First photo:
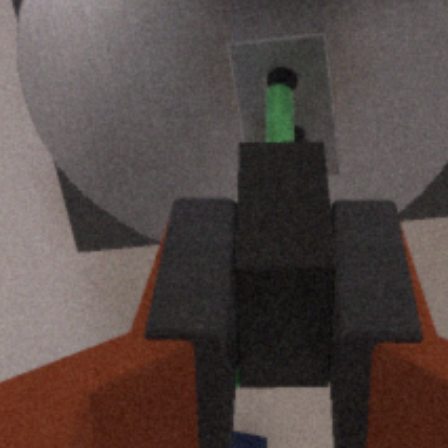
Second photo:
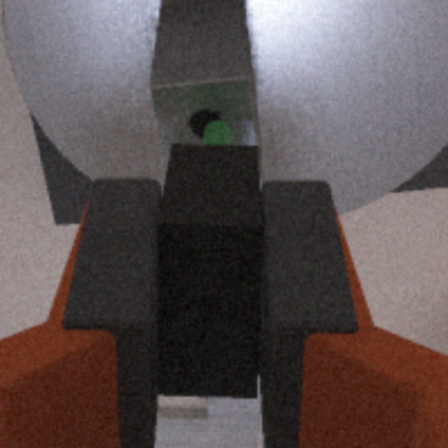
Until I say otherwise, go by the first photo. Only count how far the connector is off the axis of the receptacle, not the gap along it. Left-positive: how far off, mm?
1 mm
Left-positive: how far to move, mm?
-1 mm
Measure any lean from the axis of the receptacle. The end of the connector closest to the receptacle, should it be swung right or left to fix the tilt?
It should be swung right.
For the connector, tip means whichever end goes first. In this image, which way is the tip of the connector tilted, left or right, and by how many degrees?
Left, 1.6 degrees
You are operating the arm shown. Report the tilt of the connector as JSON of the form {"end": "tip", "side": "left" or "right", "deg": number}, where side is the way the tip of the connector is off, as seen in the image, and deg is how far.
{"end": "tip", "side": "left", "deg": 1.6}
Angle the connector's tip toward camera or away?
away
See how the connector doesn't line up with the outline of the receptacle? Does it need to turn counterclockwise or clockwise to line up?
counterclockwise
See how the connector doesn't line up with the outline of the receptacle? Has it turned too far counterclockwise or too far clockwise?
clockwise
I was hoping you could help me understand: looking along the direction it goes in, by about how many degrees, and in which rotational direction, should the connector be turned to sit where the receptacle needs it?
7.4° counterclockwise
